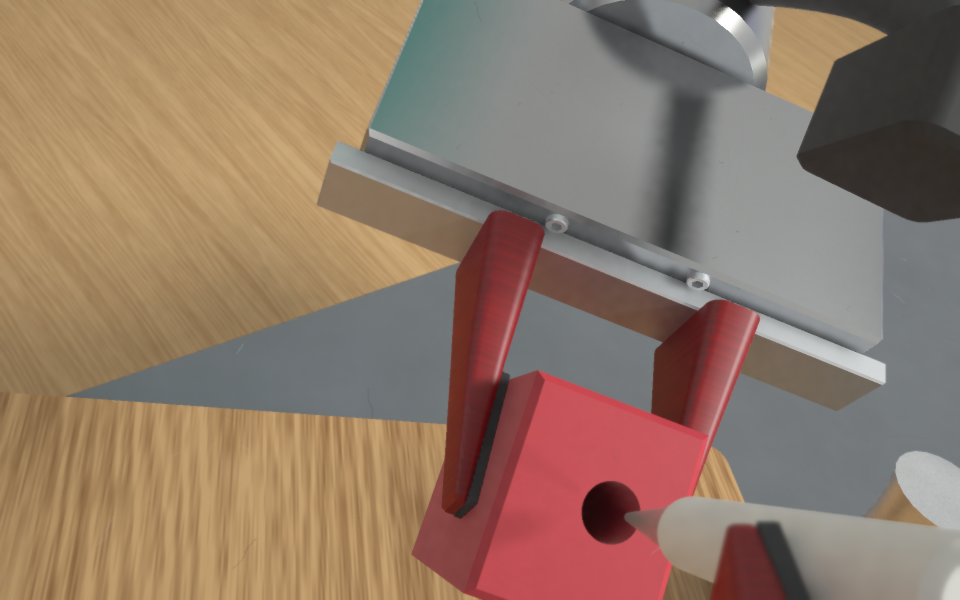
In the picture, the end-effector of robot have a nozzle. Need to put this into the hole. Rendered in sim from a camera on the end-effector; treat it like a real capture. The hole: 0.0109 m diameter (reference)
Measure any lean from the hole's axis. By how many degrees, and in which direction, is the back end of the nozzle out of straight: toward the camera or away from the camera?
8°, toward the camera
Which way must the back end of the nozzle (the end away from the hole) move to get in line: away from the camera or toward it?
Away from the camera
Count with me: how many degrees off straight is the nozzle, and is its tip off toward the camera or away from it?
8 degrees, away from the camera.
